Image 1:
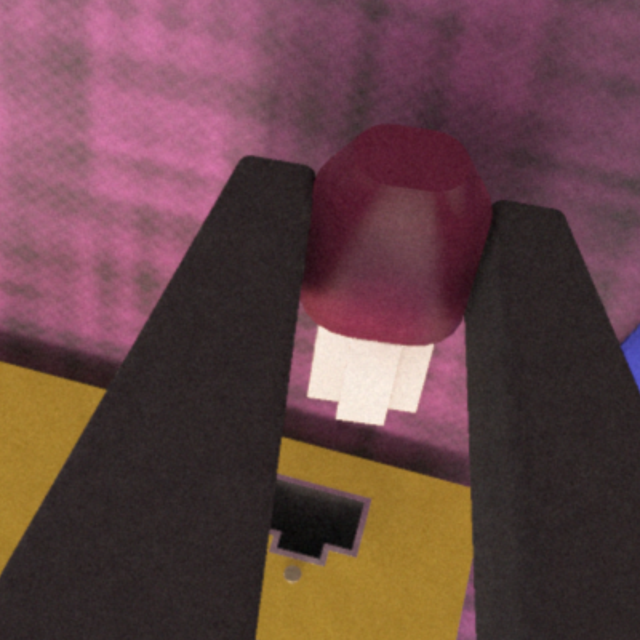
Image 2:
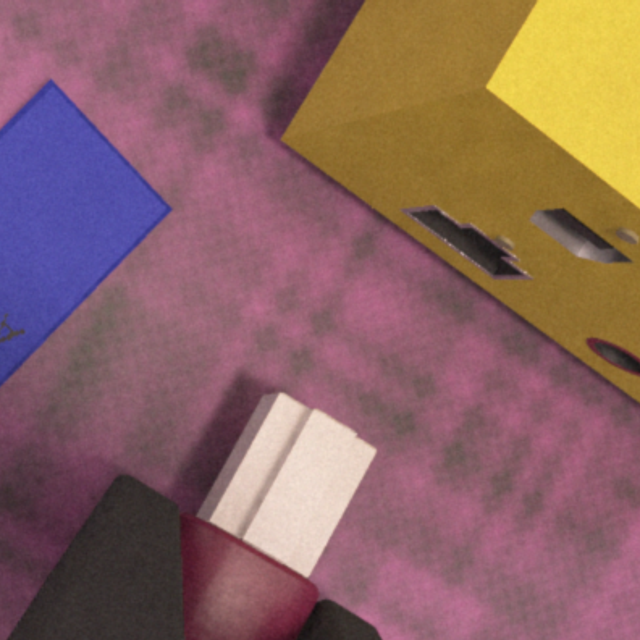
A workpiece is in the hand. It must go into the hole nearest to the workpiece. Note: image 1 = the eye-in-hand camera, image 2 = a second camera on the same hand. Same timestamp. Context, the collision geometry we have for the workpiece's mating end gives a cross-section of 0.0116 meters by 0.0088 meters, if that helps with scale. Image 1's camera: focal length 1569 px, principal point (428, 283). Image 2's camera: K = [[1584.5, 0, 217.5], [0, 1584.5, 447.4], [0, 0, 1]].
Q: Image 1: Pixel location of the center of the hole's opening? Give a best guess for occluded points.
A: (309, 513)
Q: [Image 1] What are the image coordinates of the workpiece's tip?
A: (364, 380)
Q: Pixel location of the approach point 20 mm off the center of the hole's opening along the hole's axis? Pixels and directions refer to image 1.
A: (333, 418)
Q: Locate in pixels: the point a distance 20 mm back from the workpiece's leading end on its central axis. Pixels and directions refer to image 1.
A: (388, 266)
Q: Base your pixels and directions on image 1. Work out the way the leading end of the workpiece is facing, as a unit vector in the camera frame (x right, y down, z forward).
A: [-0.15, 0.60, 0.78]
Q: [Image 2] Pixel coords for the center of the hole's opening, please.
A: (465, 243)
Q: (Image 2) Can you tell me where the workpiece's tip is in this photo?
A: (320, 420)
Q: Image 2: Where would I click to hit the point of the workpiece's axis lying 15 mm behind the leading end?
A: (249, 549)
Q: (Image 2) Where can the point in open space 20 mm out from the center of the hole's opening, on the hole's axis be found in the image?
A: (365, 411)
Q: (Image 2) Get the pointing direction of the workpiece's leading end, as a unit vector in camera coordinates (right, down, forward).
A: [0.48, -0.87, 0.11]
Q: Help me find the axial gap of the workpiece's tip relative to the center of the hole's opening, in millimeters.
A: 22.8 mm
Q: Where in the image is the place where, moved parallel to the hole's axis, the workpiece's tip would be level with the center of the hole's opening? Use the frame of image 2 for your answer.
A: (432, 232)
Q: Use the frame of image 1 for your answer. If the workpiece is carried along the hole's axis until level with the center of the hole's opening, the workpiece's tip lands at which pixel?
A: (335, 491)
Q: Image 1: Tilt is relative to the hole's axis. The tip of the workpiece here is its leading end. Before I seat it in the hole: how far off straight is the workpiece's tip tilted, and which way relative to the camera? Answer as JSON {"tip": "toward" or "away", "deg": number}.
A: {"tip": "away", "deg": 2}
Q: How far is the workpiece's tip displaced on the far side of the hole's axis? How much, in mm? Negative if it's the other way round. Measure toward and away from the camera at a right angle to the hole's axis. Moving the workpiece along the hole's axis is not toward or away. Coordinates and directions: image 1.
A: 3.8
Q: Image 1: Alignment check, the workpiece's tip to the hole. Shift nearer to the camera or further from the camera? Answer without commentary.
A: nearer
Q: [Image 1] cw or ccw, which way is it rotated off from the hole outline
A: ccw
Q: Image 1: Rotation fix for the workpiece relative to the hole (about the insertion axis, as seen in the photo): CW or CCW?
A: CW
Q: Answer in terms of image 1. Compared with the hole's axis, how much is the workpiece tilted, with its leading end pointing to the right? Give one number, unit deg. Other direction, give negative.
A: 1
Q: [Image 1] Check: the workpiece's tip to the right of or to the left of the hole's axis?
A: right
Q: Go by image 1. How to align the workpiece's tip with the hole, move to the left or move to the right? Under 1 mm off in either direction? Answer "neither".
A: left
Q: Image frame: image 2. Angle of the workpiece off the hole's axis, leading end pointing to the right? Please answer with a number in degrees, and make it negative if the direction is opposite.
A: -2
